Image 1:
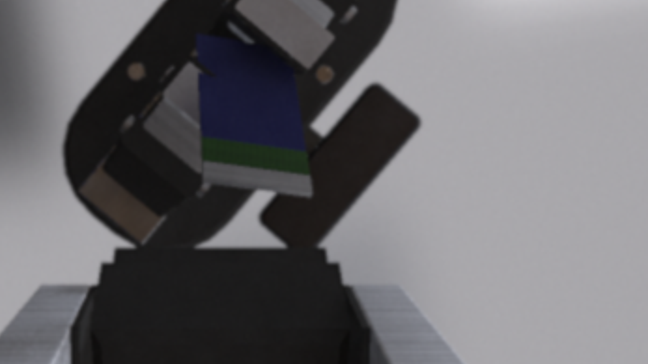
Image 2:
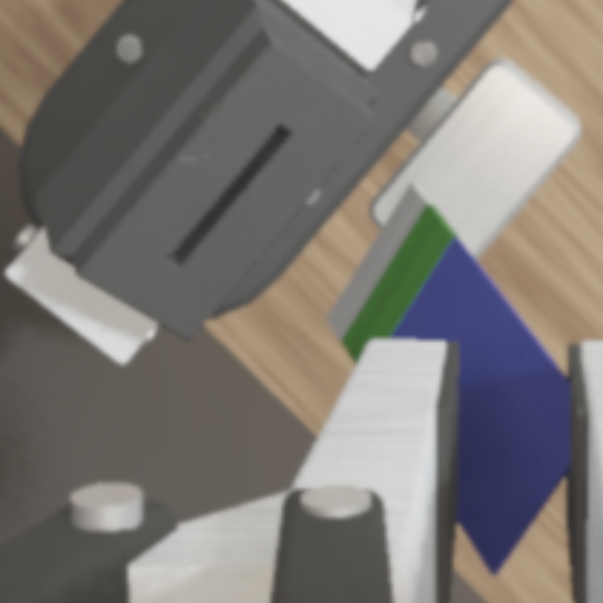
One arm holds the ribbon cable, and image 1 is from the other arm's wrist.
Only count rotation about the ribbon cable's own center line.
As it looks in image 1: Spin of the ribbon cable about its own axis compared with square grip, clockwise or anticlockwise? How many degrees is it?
Anticlockwise, 36°
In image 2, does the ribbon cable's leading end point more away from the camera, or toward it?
Away
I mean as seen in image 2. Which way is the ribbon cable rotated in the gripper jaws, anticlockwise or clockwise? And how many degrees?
Clockwise, 36°
